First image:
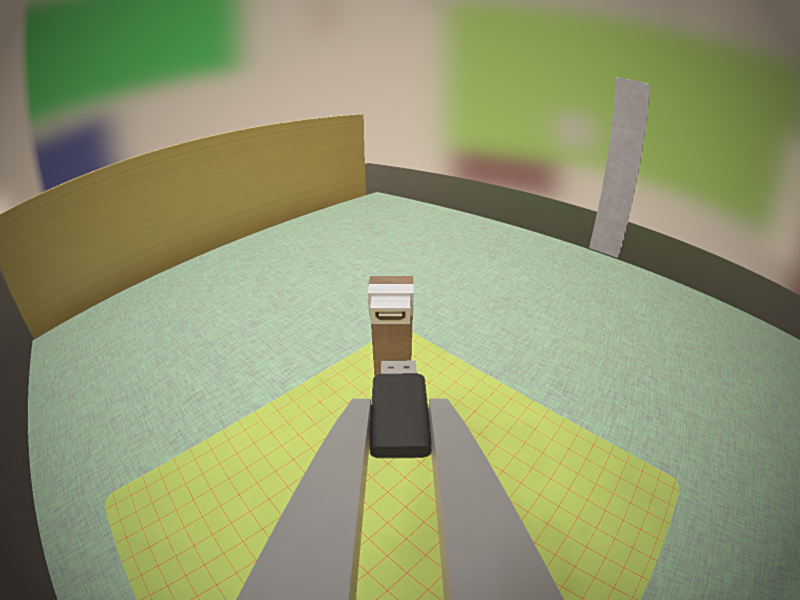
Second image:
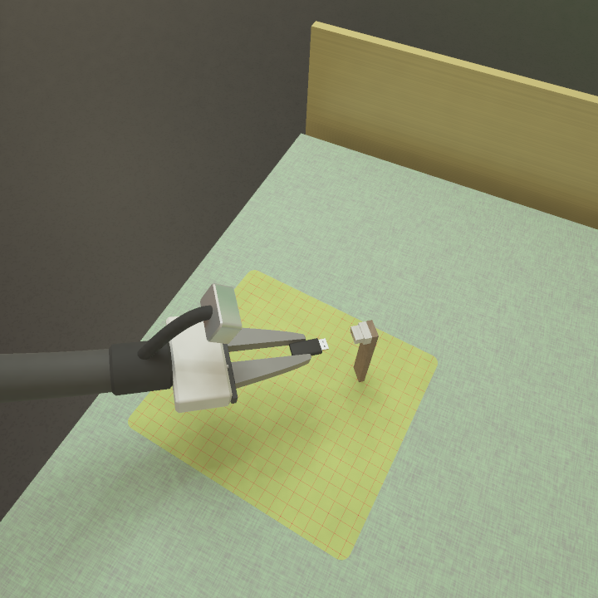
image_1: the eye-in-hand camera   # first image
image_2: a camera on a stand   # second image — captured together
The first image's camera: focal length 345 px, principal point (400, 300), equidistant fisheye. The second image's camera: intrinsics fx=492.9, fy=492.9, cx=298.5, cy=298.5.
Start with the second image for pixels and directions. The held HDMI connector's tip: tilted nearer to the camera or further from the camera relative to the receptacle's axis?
Further
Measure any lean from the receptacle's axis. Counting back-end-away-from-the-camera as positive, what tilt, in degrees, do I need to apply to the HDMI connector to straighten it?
3 degrees
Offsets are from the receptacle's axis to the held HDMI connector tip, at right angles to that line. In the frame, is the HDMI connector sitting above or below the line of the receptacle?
Below
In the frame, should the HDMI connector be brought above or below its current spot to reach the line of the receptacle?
Above
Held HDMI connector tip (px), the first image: (398, 364)
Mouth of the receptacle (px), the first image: (390, 315)
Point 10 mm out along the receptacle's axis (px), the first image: (389, 328)
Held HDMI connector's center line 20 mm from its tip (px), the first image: (399, 400)
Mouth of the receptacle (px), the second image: (352, 335)
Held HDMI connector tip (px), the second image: (327, 344)
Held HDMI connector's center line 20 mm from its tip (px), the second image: (310, 347)
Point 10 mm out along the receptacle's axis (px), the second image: (344, 337)
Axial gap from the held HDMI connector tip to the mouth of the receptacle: 33.0 mm
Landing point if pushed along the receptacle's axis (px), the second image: (353, 338)
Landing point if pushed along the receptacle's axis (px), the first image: (398, 317)
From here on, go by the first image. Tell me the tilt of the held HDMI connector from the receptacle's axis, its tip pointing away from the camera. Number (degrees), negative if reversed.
+3
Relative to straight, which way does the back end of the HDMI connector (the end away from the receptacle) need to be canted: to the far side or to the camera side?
Far side
